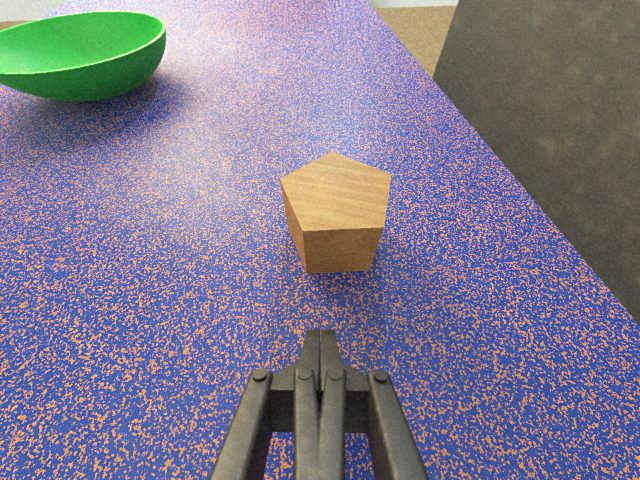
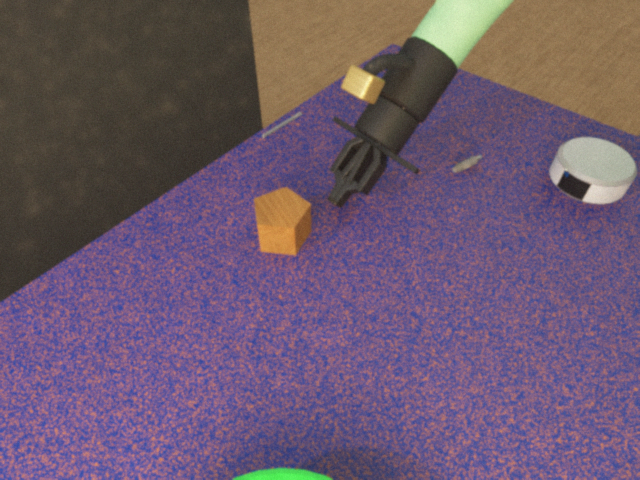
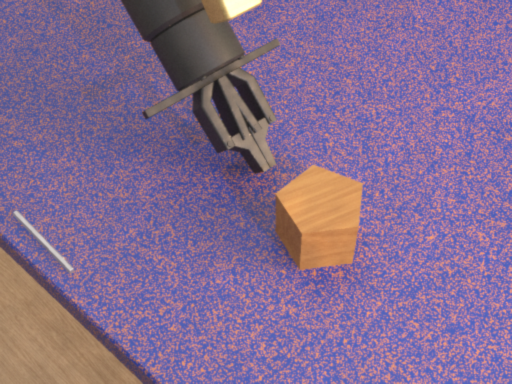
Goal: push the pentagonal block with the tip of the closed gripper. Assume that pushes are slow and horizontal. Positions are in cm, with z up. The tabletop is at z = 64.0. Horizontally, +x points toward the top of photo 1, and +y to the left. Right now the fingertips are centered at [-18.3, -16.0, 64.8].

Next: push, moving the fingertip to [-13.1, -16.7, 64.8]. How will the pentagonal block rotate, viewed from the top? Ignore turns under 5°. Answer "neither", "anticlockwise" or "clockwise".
neither

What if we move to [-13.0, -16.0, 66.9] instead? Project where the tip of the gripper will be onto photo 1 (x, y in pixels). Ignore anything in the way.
[320, 228]

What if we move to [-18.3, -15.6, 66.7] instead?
[310, 335]
